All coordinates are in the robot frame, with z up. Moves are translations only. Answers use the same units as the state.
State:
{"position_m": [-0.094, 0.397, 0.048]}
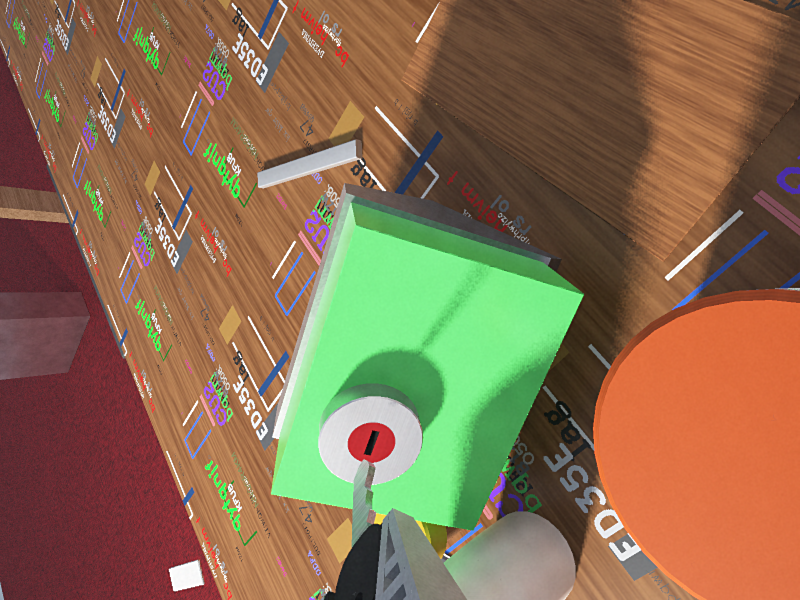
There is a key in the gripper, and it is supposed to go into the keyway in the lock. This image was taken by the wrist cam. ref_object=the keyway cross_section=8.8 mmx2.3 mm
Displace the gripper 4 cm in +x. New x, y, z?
[-0.054, 0.397, 0.048]
